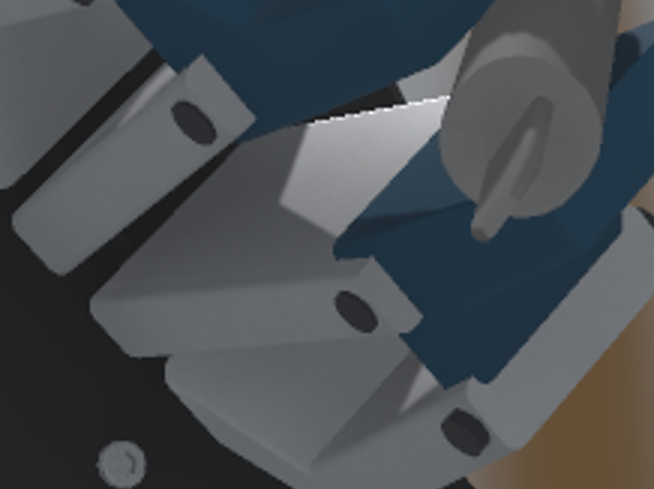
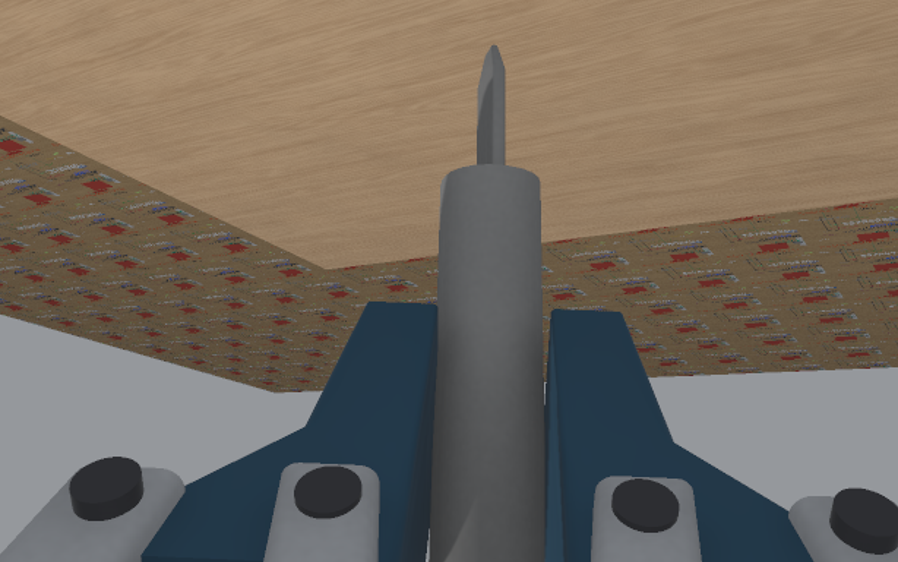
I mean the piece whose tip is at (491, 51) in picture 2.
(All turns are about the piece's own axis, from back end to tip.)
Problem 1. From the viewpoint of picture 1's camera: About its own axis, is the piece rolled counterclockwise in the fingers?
Yes

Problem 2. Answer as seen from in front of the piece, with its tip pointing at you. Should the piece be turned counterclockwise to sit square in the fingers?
No

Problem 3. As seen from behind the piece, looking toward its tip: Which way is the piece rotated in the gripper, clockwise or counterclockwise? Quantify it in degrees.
17.3° clockwise

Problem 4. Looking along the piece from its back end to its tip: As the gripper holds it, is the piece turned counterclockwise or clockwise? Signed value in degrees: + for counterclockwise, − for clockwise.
-17.3

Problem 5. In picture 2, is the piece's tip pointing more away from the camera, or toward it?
Away
